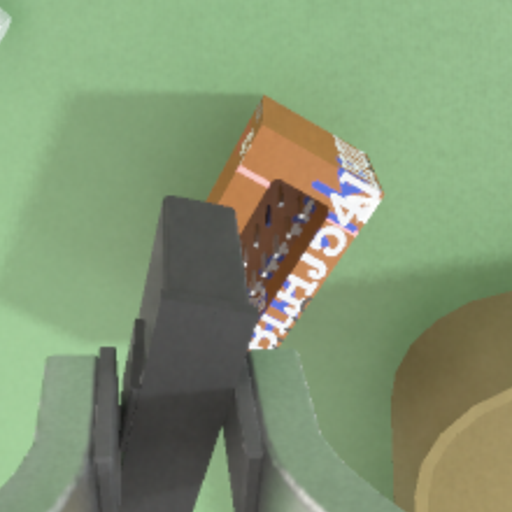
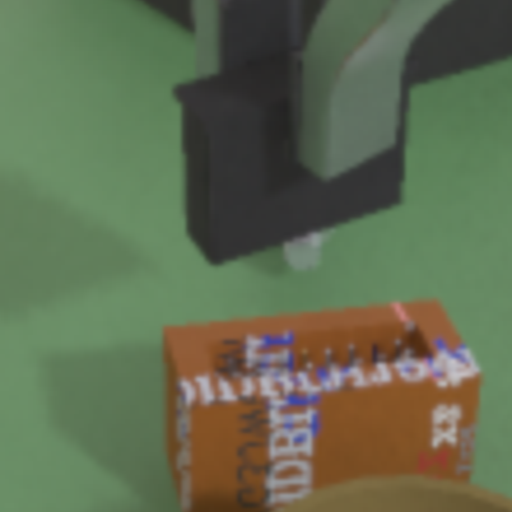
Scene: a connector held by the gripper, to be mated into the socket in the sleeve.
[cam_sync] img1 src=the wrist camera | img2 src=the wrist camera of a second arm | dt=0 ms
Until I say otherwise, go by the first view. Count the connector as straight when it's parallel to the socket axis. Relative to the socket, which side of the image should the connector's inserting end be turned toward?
Right
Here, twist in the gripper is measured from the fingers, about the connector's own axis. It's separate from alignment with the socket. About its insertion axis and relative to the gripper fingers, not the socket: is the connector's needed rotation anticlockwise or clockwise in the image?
anticlockwise
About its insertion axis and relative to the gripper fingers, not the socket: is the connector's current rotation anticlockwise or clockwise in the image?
clockwise
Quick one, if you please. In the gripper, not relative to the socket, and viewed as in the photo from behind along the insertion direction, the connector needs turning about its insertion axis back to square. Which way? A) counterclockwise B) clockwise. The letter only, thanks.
A
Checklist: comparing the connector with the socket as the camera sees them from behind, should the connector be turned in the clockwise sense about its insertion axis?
Yes
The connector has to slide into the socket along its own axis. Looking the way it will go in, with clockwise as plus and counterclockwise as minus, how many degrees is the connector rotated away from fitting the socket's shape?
-15°
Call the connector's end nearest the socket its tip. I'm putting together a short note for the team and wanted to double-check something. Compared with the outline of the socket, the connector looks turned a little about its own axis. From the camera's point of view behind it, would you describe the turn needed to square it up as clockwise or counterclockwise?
Clockwise
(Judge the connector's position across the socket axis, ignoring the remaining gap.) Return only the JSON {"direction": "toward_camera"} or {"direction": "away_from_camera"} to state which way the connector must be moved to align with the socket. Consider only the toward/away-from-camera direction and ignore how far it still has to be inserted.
{"direction": "away_from_camera"}
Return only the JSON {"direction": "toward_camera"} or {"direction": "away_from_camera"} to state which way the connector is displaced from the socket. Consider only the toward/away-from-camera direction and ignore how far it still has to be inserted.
{"direction": "toward_camera"}
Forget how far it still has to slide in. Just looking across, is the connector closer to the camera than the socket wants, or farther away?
closer
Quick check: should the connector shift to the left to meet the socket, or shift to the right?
It should shift to the right.
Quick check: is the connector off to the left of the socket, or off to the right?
It's off to the left.
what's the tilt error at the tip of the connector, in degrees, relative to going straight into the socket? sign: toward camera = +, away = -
+6°
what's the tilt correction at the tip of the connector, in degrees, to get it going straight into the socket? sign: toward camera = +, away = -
-6°
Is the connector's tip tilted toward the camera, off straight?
Yes.
